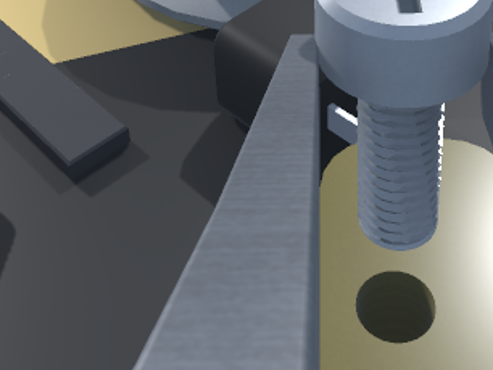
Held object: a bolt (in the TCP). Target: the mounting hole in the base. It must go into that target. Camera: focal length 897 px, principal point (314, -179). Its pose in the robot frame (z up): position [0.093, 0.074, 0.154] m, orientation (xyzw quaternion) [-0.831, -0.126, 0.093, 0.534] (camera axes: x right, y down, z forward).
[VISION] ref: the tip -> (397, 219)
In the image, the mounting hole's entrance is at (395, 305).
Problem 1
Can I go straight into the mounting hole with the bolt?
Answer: Yes. It's lined up and straight, so guide it straight in.

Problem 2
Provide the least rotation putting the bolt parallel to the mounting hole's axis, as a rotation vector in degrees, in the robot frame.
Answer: [0, 0, 0]

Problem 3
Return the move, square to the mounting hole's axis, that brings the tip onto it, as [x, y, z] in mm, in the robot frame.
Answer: [0.0, 0.0, 0.0]
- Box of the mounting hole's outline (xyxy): [355, 271, 435, 343]
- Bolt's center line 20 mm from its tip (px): (400, 113)
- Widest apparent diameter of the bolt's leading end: 79 px
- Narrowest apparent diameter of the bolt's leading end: 63 px
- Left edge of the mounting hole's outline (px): (355, 302)
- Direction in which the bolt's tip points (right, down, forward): [0.02, 0.91, 0.41]
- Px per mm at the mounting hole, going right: 6.5
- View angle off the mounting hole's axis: 37°
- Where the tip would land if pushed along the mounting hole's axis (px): (395, 305)
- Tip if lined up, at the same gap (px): (397, 219)
